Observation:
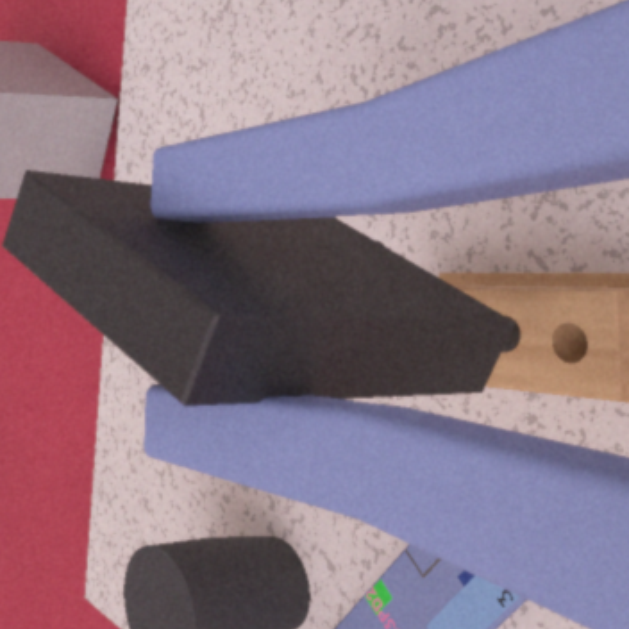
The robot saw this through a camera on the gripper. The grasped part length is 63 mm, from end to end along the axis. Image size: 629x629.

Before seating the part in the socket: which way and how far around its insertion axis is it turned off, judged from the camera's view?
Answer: clockwise 26°
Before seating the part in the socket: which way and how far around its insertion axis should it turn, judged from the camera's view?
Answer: counterclockwise 26°
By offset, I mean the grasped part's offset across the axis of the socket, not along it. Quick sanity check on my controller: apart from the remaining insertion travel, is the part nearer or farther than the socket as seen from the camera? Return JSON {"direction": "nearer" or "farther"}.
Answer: {"direction": "farther"}
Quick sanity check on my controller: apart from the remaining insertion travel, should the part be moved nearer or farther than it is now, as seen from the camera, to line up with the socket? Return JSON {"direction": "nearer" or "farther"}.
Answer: {"direction": "nearer"}
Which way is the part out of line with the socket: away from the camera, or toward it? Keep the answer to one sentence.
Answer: It is out of line away from the camera.
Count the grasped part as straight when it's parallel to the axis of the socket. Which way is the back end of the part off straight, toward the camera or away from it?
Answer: Toward the camera, by 8°.
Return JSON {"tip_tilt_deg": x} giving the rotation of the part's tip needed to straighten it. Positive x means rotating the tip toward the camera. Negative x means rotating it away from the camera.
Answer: {"tip_tilt_deg": 8}
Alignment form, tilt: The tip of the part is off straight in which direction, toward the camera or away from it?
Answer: The tip is off straight by 8° away from the camera.
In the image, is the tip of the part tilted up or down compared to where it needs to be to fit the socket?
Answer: down
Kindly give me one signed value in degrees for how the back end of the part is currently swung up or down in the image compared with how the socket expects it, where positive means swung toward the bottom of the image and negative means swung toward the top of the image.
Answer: -3°
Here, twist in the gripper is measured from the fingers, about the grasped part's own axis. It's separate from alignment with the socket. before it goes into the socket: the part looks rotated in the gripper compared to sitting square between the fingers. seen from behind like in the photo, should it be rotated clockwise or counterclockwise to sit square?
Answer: counterclockwise
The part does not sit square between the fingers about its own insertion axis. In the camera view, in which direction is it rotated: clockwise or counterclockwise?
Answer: Clockwise
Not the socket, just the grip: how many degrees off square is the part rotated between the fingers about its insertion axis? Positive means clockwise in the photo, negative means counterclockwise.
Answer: 26°
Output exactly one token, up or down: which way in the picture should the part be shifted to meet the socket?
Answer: down
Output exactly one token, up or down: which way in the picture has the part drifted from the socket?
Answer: up
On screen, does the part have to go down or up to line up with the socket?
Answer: Down
